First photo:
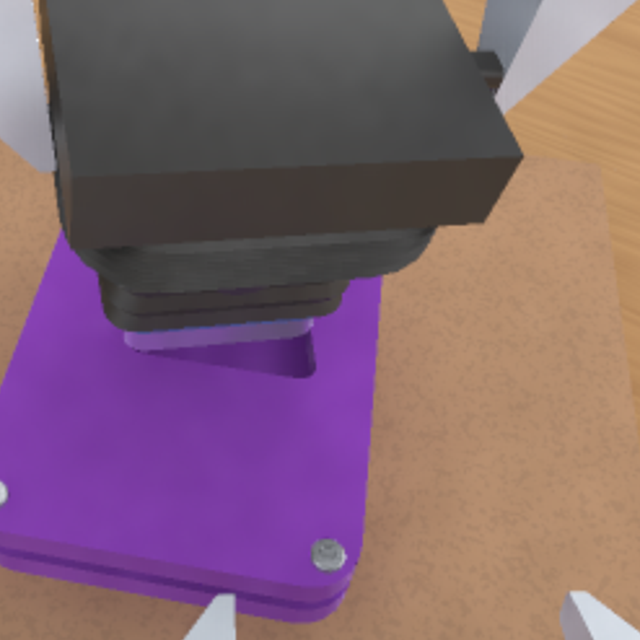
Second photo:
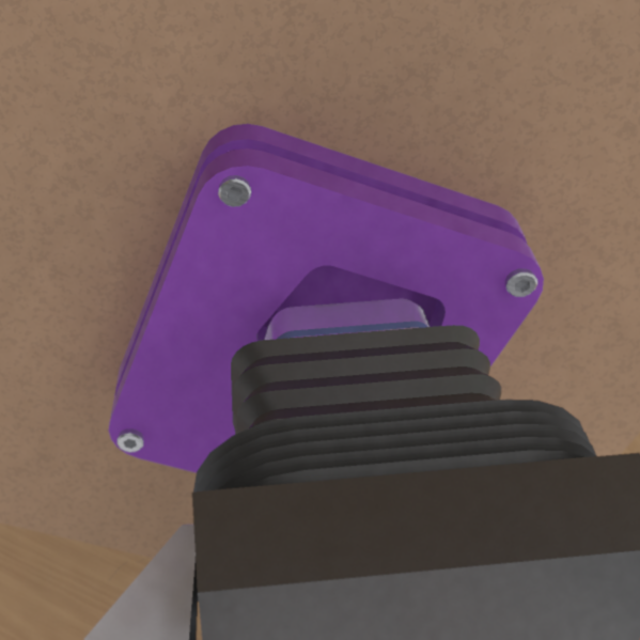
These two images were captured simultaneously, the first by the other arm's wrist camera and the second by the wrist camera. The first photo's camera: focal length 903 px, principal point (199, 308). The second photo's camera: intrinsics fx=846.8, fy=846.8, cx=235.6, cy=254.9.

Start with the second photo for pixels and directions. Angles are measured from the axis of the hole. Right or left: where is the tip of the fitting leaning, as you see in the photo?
left
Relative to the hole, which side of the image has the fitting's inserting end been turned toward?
Left
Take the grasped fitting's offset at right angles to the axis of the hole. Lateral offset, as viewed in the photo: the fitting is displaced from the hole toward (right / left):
Left
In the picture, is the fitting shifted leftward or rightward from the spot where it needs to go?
It's shifted leftward.
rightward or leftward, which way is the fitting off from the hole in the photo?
leftward
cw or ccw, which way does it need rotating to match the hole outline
cw
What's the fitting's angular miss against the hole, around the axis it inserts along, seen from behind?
21 degrees counterclockwise
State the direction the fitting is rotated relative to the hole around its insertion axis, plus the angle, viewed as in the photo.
counterclockwise, 21°
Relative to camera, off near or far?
Near
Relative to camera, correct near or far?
Far
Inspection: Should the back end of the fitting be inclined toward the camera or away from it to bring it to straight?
The back end should be inclined 6° toward the camera.
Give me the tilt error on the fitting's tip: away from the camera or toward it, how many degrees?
Toward the camera, 6°
